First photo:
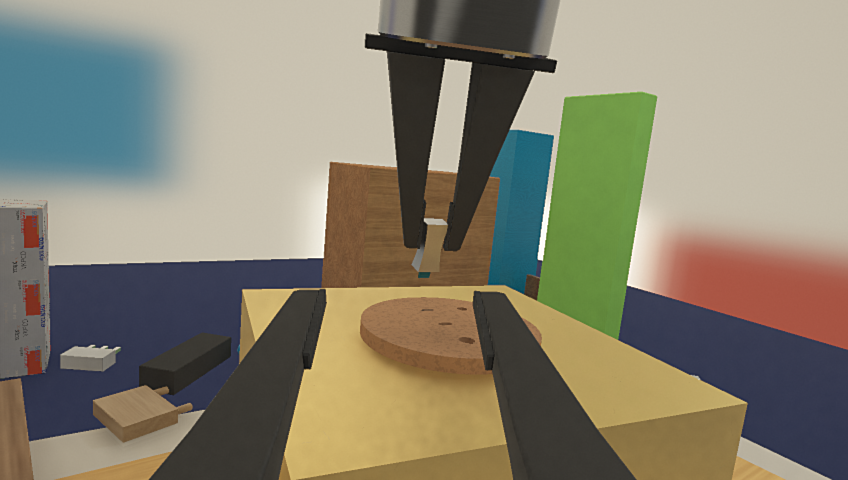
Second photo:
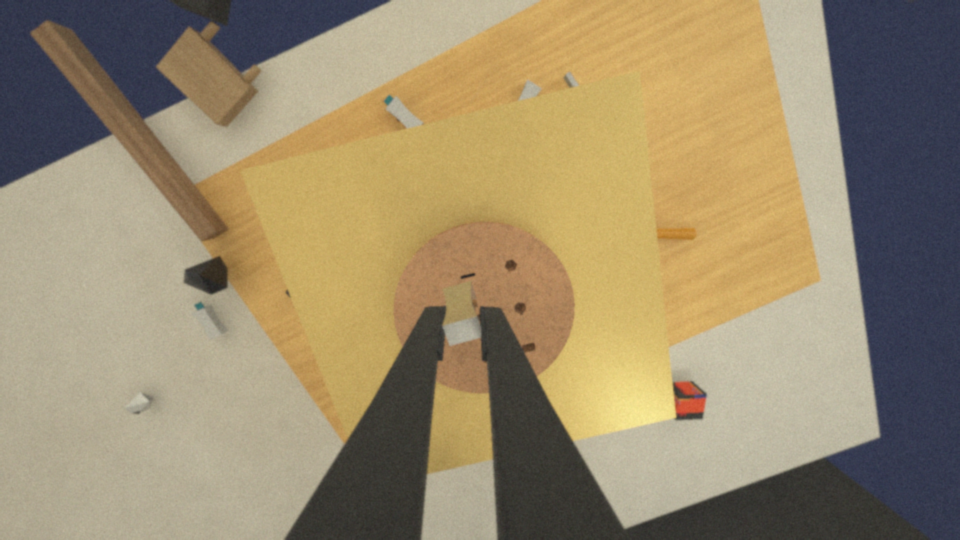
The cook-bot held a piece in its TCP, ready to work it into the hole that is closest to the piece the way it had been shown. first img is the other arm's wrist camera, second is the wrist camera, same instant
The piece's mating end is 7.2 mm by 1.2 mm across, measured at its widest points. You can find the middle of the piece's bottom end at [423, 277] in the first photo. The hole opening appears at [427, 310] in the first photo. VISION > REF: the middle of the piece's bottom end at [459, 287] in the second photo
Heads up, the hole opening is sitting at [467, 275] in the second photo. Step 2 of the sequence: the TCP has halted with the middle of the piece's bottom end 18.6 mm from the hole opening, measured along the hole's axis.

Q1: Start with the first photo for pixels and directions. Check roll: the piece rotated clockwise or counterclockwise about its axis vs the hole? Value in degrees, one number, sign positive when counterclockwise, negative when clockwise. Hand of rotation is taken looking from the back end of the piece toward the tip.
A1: +2
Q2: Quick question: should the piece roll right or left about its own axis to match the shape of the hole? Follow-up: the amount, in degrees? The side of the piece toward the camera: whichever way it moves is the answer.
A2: left, 2°
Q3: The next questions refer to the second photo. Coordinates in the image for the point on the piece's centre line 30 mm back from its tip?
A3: [462, 326]
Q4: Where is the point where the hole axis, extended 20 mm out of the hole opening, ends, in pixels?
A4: [468, 287]
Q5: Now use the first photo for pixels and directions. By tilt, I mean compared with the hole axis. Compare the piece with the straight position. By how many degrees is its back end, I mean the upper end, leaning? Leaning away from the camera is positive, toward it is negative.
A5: -11°
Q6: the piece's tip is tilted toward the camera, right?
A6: no
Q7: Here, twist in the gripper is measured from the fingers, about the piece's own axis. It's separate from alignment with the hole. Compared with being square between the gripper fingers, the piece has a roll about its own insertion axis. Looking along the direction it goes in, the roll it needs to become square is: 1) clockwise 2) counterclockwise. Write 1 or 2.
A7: 1
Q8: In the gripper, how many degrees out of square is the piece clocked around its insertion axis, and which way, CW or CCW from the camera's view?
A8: 17° CCW
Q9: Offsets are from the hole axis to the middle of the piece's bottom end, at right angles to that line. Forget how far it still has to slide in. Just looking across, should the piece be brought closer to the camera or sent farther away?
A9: farther away
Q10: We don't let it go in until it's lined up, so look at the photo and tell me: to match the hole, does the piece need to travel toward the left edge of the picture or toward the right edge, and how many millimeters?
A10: Toward the right edge, 4.0 mm
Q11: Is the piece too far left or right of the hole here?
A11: left
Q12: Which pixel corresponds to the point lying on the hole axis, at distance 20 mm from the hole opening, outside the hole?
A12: [430, 275]
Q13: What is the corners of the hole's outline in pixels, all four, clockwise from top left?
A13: [420, 309], [432, 309], [434, 310], [421, 310]
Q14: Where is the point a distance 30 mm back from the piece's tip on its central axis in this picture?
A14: [434, 227]
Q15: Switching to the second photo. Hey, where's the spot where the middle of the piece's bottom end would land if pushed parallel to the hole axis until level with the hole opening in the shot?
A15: [459, 276]
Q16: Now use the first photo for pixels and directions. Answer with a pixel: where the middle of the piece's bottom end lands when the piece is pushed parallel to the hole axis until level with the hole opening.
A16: [420, 309]
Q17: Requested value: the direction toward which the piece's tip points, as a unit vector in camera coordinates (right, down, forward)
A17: [-0.19, 0.93, 0.33]
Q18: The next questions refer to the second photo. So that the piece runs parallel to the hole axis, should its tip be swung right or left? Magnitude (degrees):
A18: right, 4°
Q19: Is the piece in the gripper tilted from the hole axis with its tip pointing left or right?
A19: left
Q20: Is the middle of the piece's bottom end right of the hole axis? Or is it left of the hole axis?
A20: left
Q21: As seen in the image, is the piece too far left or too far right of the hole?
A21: Too far left
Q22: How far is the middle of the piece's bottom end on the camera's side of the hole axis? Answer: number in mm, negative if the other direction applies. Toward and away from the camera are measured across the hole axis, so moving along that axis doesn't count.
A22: -0.4
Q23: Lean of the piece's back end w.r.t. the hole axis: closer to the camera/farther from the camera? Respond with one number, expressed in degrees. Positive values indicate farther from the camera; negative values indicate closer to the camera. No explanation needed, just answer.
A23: +11
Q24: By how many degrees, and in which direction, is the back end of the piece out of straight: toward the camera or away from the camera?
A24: 11°, away from the camera
